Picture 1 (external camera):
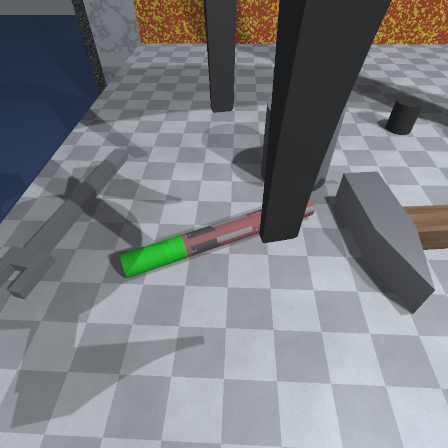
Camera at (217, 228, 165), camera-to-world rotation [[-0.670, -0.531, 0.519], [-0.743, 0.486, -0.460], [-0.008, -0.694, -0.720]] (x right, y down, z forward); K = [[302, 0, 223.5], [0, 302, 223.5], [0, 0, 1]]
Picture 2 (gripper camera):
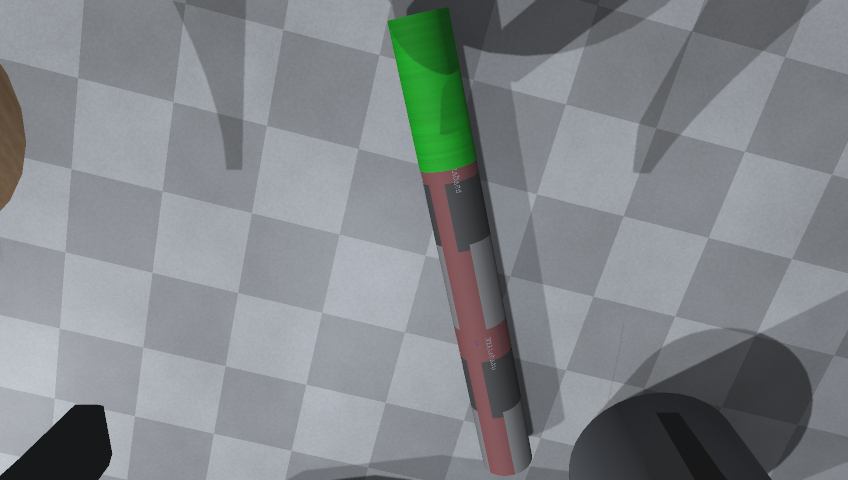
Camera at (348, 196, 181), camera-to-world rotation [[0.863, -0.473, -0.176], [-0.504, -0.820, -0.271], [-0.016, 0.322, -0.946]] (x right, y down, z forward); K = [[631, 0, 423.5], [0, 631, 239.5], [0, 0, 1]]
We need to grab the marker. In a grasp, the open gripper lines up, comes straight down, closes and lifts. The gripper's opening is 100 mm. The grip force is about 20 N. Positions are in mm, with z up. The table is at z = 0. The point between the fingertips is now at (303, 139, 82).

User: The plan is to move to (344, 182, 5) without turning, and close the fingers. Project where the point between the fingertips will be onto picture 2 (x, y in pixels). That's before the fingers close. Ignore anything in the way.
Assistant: (446, 79)

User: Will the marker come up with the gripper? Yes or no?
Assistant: Yes
